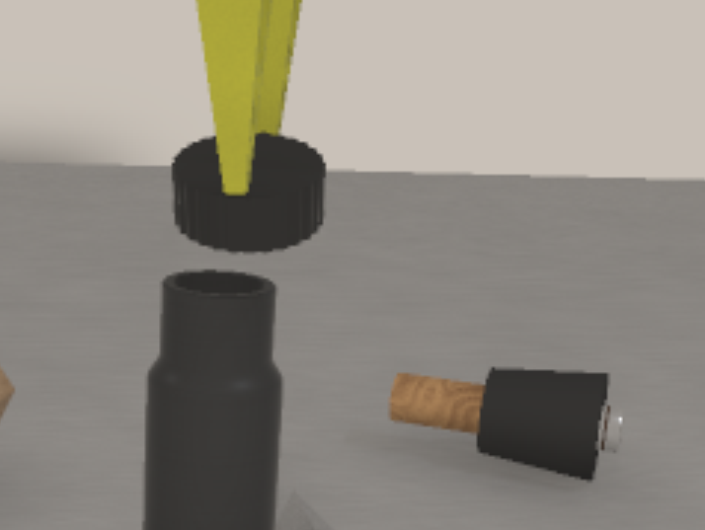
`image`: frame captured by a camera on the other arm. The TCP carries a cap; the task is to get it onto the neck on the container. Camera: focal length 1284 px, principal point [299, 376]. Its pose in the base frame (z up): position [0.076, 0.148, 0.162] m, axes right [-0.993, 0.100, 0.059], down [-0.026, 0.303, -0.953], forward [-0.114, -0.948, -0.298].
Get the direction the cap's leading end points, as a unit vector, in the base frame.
[-0.07, -0.30, -0.95]
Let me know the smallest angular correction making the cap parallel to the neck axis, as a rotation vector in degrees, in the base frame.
[17, -4, 0]
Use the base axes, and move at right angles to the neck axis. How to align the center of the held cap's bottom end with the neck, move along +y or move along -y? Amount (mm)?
Hard to tell from this view: somewhere between 13 mm -y and 1 mm -y. A closer look or another angle would help.
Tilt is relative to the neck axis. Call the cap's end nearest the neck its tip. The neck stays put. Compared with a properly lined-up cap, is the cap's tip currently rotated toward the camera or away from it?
The tip is rotated 18° away from the camera.
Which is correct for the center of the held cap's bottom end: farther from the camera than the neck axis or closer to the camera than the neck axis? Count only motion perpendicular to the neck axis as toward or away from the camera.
closer
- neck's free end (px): [219, 282]
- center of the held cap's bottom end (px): [249, 216]
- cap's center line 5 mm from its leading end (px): [249, 194]
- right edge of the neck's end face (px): [274, 285]
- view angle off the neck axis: 77 degrees
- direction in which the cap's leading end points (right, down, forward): [-0.01, 0.82, 0.57]
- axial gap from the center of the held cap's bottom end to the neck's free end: 17 mm
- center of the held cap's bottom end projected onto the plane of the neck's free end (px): [245, 295]
